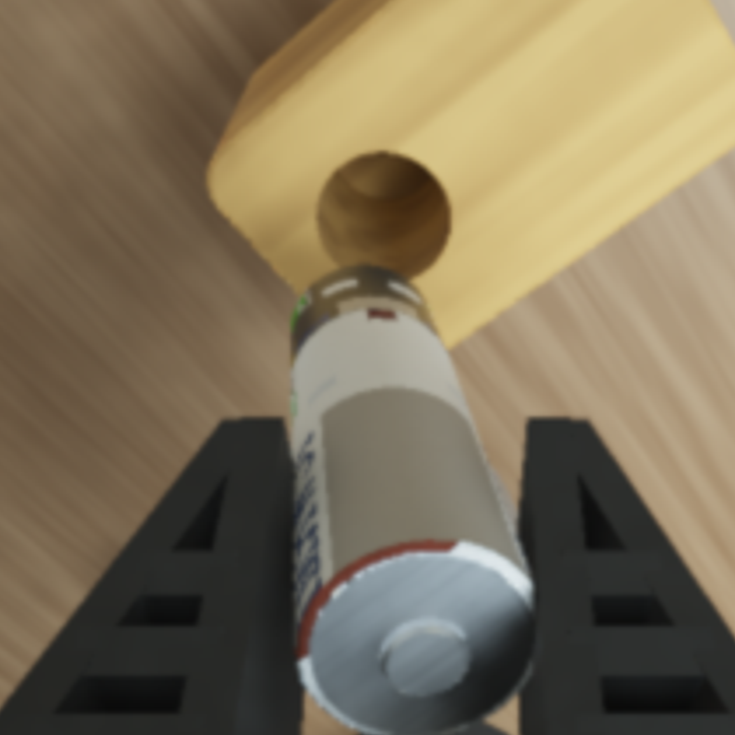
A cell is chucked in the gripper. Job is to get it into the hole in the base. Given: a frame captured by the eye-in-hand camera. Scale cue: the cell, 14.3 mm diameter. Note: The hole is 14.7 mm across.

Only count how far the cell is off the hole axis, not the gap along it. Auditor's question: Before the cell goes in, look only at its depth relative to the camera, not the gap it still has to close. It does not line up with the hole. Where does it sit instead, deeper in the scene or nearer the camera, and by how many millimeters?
Deeper in the scene, 6.0 mm
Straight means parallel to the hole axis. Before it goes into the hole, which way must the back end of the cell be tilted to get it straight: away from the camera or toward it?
The back end must be tilted 5° away from the camera.
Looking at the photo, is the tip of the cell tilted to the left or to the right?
To the left.
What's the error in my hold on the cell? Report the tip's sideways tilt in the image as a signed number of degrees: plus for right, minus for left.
-5°
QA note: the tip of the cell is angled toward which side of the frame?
Left
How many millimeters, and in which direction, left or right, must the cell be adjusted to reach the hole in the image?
1.7 mm, right
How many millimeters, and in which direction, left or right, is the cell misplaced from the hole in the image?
1.7 mm, left
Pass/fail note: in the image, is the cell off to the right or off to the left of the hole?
Off to the left
